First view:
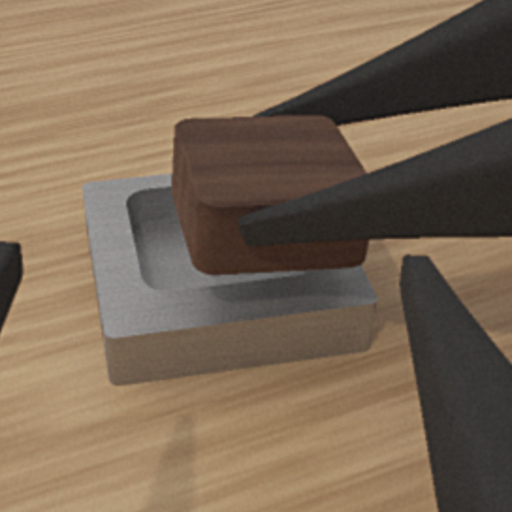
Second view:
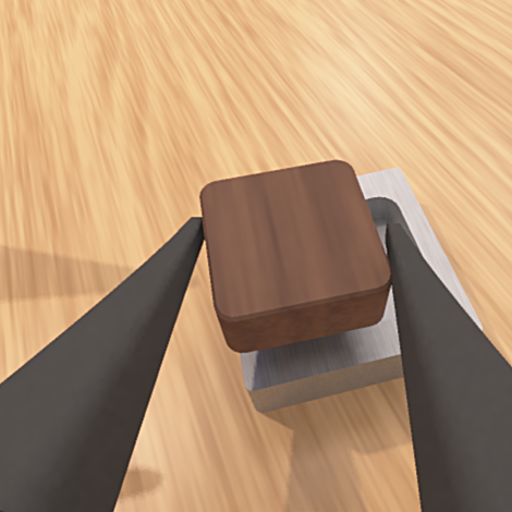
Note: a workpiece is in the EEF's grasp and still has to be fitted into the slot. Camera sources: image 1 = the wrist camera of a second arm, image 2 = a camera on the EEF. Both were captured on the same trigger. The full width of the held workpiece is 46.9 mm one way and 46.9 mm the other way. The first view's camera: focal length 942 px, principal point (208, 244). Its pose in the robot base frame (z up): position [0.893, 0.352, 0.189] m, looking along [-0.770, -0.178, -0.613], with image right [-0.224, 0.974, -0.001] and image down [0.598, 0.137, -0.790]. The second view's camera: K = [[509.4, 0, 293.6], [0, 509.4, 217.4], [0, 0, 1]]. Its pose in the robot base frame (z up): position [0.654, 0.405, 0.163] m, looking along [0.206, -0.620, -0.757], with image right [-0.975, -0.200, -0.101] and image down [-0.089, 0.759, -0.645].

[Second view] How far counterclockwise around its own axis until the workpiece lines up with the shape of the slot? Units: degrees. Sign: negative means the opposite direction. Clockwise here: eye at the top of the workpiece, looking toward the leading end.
1
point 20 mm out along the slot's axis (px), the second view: (344, 224)
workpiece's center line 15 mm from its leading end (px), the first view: (269, 177)
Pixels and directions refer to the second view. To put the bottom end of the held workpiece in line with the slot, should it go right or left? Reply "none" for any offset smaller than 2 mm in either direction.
right
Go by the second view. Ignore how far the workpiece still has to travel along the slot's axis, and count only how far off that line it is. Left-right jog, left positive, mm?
-17.8 mm
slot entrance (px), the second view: (346, 260)
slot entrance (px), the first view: (217, 229)
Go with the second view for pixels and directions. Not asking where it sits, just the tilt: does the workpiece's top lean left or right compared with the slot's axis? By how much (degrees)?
right, 4°
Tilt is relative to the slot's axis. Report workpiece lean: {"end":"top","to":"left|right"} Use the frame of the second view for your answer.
{"end":"top","to":"right"}
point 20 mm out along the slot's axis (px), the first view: (217, 174)
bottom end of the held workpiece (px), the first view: (263, 224)
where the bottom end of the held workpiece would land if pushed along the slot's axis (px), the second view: (297, 296)
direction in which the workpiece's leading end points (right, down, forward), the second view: [0.03, 0.60, 0.80]
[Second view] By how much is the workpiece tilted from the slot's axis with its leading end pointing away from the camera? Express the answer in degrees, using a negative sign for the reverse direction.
4
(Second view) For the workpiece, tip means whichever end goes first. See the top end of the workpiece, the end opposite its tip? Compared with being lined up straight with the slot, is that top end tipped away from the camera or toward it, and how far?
Toward the camera, 4 degrees.
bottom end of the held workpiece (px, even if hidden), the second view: (292, 270)
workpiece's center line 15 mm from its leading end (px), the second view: (291, 243)
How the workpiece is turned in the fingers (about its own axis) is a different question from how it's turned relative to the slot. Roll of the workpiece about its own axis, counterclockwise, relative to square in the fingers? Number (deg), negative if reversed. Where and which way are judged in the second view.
15
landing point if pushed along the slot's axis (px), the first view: (262, 265)
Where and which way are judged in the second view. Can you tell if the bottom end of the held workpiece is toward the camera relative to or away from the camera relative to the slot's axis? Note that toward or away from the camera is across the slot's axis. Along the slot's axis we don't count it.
toward
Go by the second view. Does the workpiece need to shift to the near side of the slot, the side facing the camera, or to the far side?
far
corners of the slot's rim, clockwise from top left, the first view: (123, 191), (278, 174), (322, 272), (145, 294)
